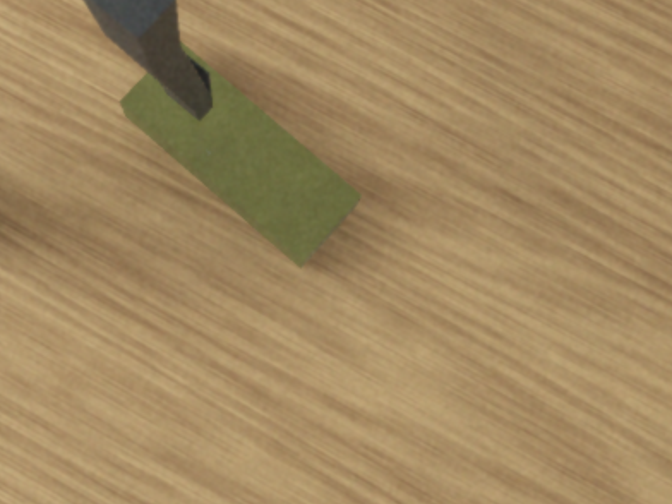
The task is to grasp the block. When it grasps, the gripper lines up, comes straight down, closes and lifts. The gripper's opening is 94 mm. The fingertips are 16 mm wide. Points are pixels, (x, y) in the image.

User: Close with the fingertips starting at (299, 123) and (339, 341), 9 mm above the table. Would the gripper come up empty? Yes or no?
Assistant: Yes
